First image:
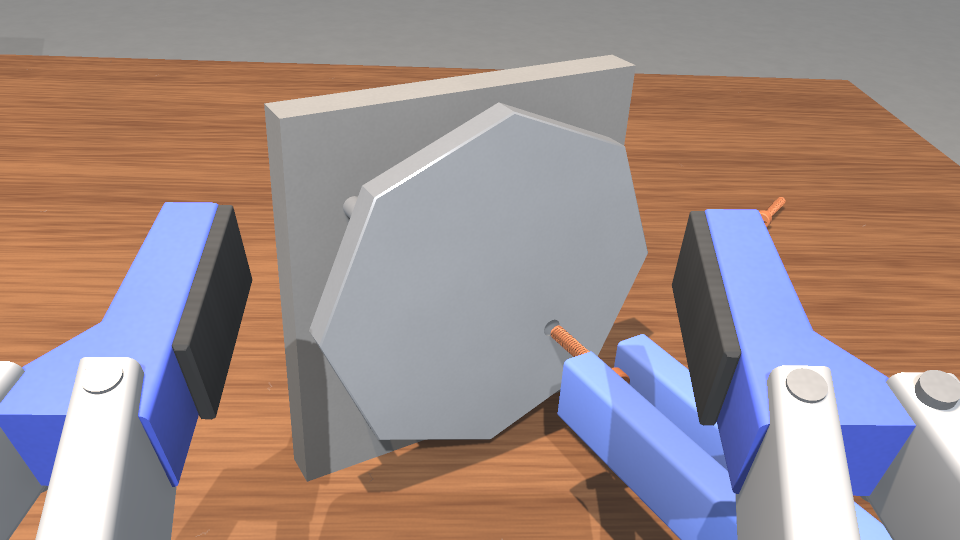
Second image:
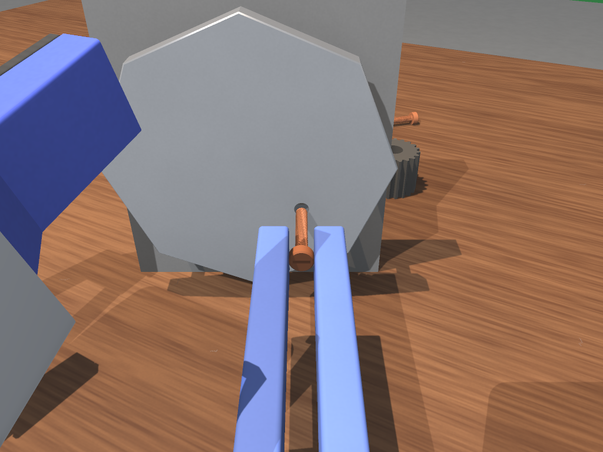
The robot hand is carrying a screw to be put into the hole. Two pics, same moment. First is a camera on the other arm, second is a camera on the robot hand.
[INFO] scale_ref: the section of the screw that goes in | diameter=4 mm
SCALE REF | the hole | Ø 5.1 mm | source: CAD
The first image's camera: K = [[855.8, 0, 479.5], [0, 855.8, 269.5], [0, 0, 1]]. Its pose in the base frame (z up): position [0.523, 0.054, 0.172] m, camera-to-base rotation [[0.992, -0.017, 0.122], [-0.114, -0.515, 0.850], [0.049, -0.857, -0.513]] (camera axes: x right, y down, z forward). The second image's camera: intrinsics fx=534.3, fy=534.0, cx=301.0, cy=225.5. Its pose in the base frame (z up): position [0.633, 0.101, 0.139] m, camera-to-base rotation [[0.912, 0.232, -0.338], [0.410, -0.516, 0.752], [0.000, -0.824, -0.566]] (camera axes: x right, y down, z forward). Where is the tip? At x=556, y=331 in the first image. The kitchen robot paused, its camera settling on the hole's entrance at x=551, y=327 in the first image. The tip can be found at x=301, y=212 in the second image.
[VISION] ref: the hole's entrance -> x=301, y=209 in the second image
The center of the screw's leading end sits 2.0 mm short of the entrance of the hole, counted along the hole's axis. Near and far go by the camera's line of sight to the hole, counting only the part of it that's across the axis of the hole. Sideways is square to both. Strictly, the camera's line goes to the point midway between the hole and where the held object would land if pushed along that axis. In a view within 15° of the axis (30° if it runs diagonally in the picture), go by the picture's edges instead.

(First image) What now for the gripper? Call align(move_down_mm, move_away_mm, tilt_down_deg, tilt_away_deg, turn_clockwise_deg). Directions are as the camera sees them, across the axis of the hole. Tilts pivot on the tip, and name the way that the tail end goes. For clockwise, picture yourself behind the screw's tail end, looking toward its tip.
align(0.0, 0.0, 0, 0, 0)
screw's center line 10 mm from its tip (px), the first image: x=578, y=351
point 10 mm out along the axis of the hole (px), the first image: x=573, y=347
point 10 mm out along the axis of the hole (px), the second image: x=301, y=225
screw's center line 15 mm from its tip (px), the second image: x=301, y=238
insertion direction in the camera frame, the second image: [0.00, -0.57, 0.82]
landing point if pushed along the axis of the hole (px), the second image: x=301, y=209
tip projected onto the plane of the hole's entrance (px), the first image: x=551, y=327
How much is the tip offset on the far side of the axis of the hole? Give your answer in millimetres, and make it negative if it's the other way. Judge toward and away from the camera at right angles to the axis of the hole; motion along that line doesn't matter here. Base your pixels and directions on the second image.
0
